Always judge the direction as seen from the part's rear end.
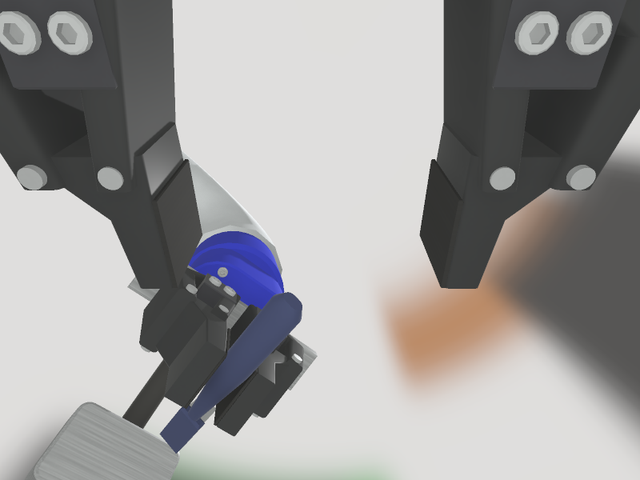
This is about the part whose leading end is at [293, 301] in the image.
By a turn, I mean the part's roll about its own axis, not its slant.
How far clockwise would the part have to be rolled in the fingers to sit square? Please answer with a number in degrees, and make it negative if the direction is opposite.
23.3
